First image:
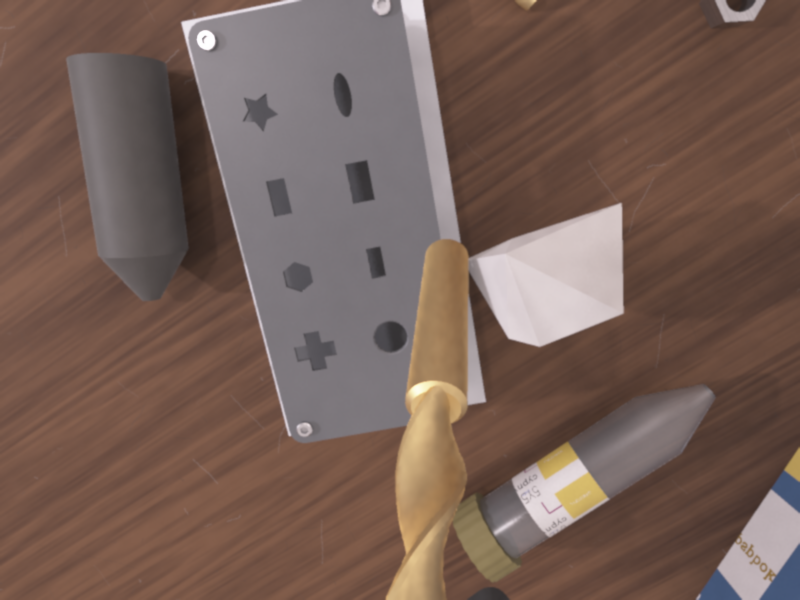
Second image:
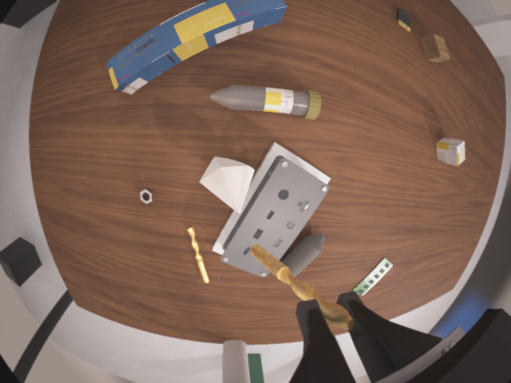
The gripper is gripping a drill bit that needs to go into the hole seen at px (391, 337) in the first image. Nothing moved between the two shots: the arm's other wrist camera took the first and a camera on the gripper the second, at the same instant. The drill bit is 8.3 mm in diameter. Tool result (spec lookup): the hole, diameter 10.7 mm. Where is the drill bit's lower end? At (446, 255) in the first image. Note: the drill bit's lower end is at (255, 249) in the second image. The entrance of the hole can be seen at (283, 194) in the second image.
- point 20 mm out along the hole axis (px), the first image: (390, 359)
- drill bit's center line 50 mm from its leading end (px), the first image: (431, 468)
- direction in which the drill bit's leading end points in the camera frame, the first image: [0.11, -0.57, 0.82]
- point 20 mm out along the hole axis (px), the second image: (288, 201)
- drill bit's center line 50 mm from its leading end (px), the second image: (293, 281)
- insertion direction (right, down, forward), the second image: [-0.12, -0.29, 0.95]
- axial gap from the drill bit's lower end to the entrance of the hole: 61.3 mm
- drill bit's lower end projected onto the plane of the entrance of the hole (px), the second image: (250, 214)
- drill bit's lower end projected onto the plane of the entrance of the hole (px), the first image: (428, 224)

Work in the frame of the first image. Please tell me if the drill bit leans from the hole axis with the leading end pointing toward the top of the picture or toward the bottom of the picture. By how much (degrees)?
up, 21°

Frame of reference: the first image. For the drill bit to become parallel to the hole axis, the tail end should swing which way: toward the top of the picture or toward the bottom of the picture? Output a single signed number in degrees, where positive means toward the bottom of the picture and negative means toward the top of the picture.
-21

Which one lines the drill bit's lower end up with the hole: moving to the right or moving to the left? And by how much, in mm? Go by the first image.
left, 11.6 mm

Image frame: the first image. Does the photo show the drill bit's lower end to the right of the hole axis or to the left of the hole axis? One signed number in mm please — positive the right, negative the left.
11.6

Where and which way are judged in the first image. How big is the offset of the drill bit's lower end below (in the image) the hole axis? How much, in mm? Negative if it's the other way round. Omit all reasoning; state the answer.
-36.6

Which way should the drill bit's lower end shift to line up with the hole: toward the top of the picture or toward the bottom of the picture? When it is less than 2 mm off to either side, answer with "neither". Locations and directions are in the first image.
down

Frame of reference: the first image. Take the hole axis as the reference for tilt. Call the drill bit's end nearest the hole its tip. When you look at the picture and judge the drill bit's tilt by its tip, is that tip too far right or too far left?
The tip is too far right.
